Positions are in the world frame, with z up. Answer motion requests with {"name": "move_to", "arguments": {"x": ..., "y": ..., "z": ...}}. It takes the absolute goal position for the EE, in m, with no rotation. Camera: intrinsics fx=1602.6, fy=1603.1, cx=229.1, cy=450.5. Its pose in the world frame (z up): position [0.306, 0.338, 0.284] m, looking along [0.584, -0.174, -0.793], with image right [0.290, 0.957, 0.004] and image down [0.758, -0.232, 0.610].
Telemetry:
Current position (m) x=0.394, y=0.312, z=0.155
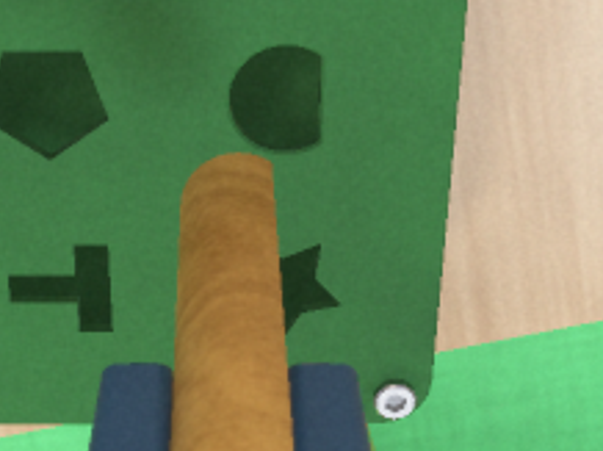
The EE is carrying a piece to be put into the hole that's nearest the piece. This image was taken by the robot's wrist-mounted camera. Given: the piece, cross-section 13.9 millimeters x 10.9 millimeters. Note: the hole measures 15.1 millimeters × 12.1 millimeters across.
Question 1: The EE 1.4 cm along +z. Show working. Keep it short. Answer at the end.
Now at x=0.394, y=0.312, z=0.155
Move by x=0.000, y=0.000, z=0.014
x: 0.394 + 0.000 = 0.394
y: 0.312 + 0.000 = 0.312
z: 0.155 + 0.014 = 0.169
Answer: {"name": "move_to", "arguments": {"x": 0.394, "y": 0.312, "z": 0.169}}
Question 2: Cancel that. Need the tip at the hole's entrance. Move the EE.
{"name": "move_to", "arguments": {"x": 0.394, "y": 0.319, "z": 0.130}}
